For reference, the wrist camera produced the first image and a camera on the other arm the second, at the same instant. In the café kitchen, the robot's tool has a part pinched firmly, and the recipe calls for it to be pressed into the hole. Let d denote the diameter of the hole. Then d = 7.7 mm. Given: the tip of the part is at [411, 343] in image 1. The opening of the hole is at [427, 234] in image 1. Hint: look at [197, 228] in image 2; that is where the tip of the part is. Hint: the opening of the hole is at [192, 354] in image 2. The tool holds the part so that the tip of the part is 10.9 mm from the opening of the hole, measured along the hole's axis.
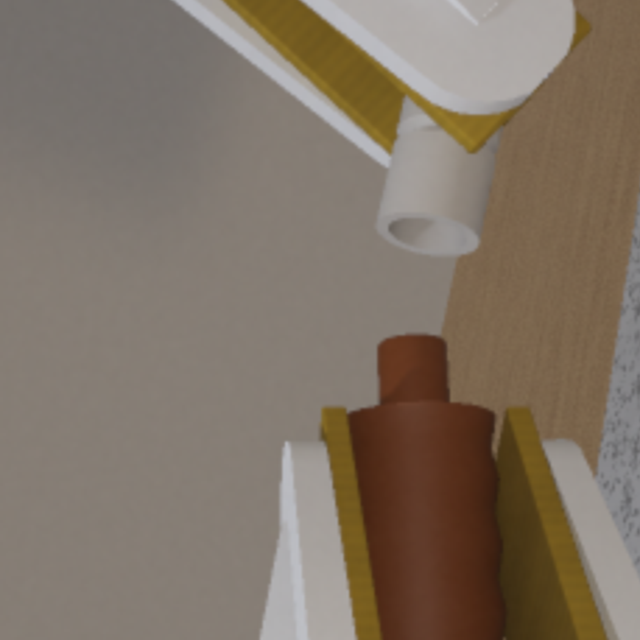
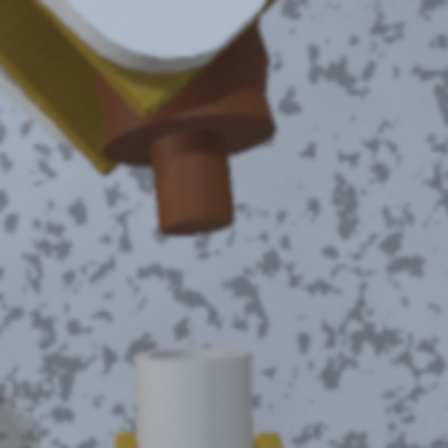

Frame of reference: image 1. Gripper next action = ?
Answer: Swing the part's back end 14° to the left, pivoting on its tip. Shift the part 0.001 m to the left and 0.001 m nearer to the camera. Then push it straight in.
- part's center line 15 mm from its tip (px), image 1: [418, 495]
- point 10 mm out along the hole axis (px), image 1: [406, 329]
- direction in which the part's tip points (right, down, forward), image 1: [-0.01, -0.98, 0.22]
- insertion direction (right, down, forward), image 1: [0.23, -0.95, 0.21]
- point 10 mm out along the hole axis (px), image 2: [189, 239]
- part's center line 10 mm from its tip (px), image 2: [186, 116]
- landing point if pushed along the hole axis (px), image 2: [200, 352]
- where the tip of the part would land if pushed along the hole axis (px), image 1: [433, 240]
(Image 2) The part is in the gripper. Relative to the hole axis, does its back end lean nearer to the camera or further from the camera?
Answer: further
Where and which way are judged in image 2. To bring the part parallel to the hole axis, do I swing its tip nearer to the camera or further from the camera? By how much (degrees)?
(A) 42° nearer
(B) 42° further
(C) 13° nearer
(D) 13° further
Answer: D
